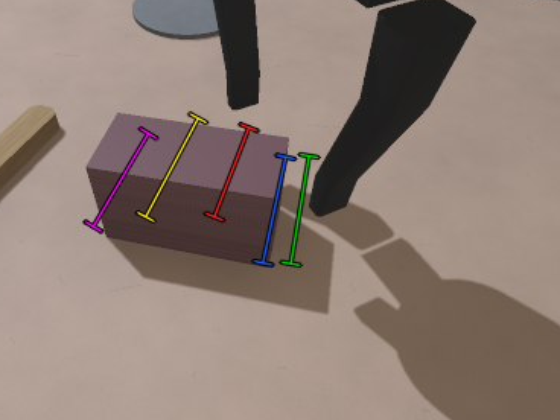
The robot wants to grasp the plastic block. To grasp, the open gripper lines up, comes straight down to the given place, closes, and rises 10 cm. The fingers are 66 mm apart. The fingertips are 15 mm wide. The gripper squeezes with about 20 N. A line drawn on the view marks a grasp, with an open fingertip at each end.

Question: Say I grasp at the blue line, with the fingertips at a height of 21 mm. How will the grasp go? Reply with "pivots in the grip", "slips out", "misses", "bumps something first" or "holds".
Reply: holds
